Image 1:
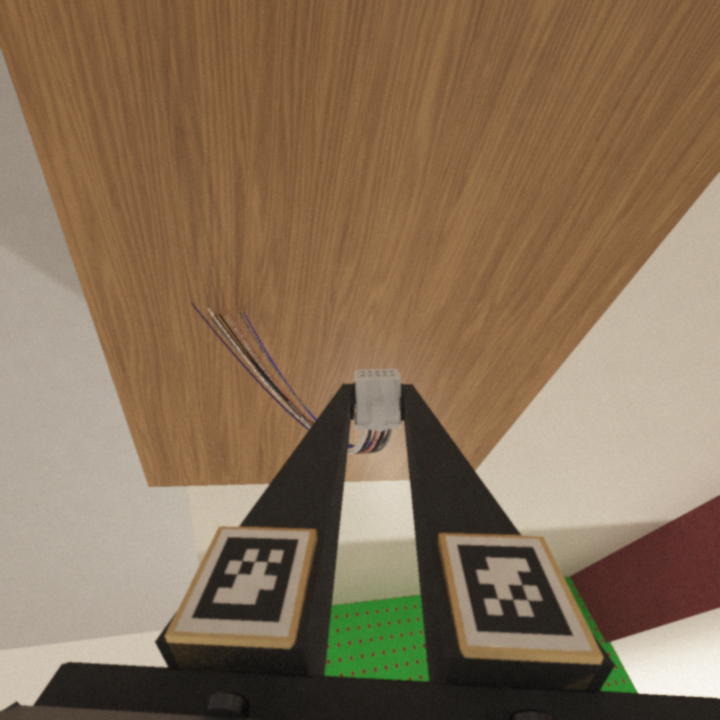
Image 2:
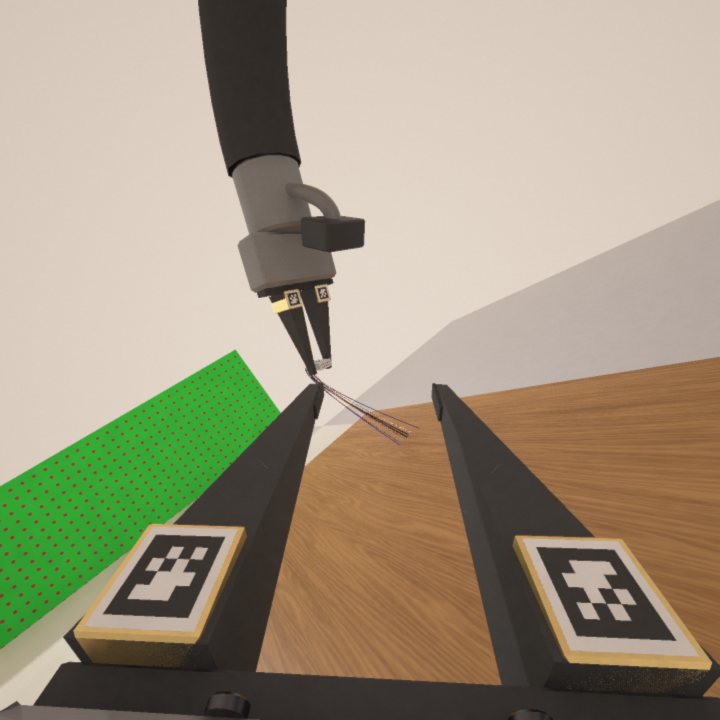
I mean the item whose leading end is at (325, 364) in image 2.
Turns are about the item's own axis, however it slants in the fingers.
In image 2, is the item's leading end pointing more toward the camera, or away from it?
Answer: Toward

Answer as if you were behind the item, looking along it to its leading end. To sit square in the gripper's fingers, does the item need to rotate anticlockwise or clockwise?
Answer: Anticlockwise

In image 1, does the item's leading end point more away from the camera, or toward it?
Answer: Toward
